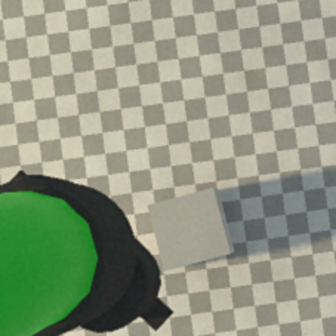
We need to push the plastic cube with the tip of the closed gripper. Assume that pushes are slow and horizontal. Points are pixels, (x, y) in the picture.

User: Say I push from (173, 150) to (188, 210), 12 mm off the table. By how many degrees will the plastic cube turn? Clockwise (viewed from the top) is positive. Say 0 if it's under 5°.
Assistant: 0
